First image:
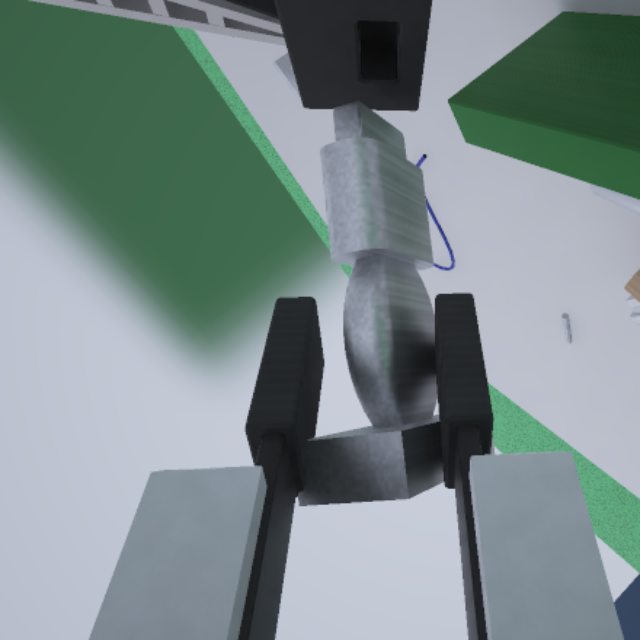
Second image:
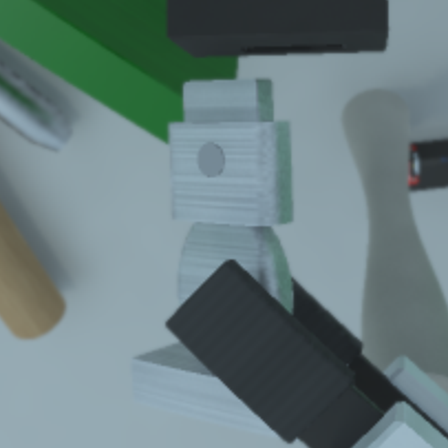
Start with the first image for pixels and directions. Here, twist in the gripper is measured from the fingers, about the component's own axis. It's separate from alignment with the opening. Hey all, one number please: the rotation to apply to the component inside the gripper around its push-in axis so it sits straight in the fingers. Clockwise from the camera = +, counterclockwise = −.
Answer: 26°
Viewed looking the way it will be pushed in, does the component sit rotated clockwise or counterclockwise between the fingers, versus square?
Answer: counterclockwise
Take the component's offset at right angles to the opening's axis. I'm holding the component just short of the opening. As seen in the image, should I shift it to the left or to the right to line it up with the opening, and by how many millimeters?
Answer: To the right, 1.8 mm
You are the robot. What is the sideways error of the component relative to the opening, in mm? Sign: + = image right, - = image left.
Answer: -1.8 mm
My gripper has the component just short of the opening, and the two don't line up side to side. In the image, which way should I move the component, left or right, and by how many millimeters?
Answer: Right, 1.8 mm
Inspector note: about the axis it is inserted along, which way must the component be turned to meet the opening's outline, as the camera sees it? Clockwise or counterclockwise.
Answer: clockwise
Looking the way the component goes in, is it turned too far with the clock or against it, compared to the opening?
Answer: Against it
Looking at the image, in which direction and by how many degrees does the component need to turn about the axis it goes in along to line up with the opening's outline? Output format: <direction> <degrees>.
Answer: clockwise 28
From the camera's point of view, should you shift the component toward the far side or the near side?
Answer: The near side
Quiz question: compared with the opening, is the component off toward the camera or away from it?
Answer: Away from it
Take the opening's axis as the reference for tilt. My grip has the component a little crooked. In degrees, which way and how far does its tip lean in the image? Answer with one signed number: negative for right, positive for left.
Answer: 5°
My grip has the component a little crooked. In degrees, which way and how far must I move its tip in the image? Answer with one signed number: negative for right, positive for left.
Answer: -5°
